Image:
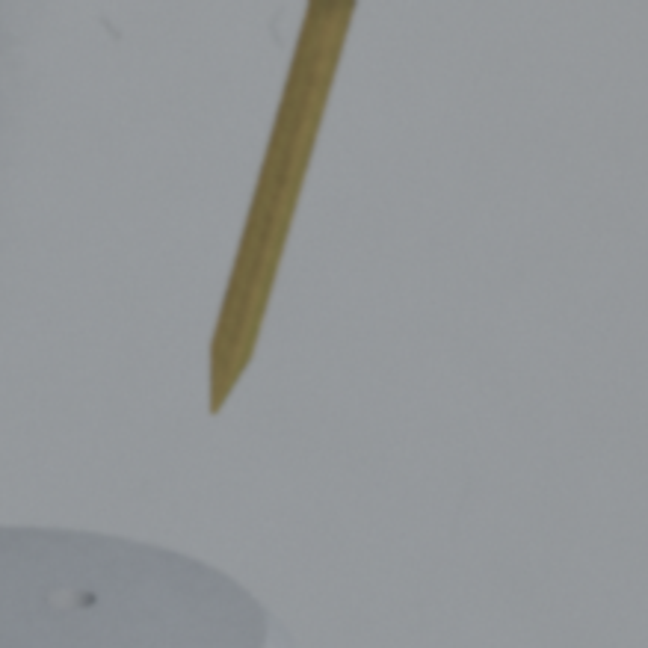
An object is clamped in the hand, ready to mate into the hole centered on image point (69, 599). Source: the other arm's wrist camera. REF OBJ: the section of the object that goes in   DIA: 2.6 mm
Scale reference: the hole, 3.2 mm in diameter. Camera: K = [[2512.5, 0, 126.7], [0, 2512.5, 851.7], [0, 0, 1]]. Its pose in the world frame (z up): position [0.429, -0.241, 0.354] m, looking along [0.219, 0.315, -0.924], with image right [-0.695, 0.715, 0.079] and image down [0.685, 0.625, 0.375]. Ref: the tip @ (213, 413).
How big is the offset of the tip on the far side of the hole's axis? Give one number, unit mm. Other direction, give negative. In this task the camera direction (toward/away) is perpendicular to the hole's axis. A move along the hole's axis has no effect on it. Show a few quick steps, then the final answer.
Tip at (213, 413), hole at (69, 599)
Gap along the axis ≈ 10.8 mm
Pushed straight in, it lands at (210, 582)
Its miss has a component of 17.4 px farther from the camera
Scale that way ≈ 6.17 px/mm
Offset = 17.4 / 6.17 = 2.8 mm
Answer: 2.8
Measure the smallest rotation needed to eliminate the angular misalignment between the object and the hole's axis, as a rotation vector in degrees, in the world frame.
[-1, 3, 15]
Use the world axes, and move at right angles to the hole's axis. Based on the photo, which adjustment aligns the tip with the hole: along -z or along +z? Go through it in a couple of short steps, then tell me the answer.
Move right ≈ -8.6 mm, along [-0.69, 0.71, 0.08]
Move farther from the camera ≈ -2.8 mm, along [-0.13, -0.01, -0.99]
z: -8.6 × 0.08 + -2.8 × -0.99 = 2.1 mm
Answer: +z
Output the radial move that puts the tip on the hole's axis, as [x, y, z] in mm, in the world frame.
[6.3, -6.1, 2.1]
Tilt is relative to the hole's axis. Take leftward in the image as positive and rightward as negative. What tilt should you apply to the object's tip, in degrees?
-15°
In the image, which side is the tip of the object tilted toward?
Left
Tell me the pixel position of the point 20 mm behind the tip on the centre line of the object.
(310, 78)
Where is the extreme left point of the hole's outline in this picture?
(43, 599)
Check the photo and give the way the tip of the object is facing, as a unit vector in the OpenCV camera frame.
[-0.26, 0.88, 0.39]
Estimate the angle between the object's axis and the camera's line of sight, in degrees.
77°
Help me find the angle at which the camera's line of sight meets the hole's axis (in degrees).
68°
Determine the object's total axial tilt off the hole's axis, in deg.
16°
